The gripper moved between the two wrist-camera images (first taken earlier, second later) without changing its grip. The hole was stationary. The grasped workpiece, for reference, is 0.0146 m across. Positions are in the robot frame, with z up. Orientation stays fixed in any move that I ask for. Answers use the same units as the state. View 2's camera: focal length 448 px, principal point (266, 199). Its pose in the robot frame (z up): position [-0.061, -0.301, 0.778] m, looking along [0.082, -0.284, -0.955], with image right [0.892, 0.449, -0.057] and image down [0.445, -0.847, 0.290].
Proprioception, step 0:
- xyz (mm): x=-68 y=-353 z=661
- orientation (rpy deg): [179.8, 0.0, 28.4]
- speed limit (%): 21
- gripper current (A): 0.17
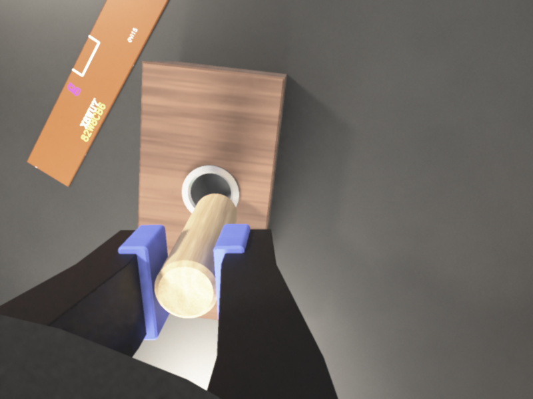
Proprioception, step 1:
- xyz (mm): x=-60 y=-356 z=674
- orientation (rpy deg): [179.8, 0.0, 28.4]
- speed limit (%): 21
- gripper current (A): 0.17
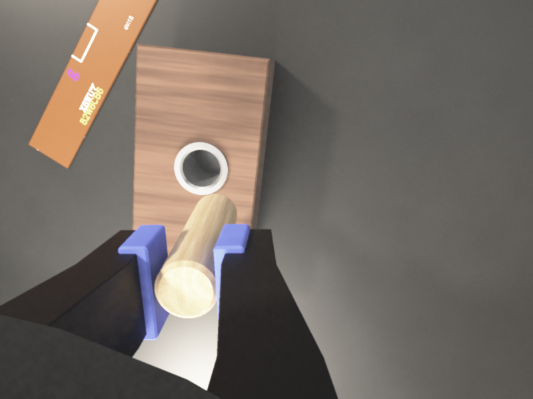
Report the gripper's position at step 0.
x=-68 y=-353 z=661
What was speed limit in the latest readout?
21%
